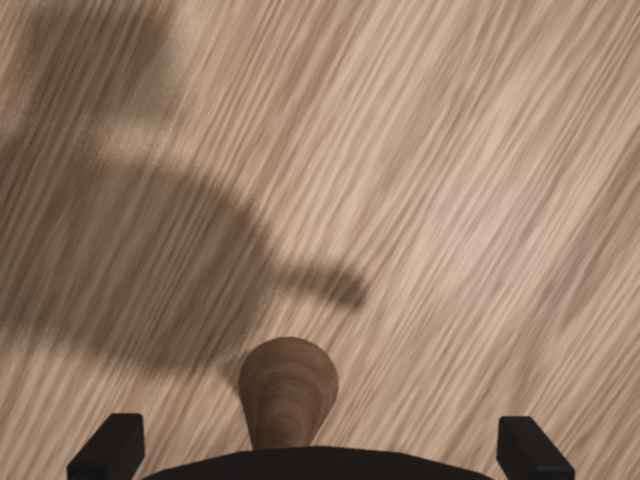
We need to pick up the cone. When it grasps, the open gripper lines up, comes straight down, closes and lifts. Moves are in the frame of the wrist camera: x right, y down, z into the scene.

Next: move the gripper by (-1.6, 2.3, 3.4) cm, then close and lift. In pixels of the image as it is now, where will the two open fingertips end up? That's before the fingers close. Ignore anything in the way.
(133, 467) and (407, 469)

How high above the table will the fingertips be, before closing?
6.3 cm

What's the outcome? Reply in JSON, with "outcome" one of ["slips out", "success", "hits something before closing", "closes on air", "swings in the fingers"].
{"outcome": "success"}
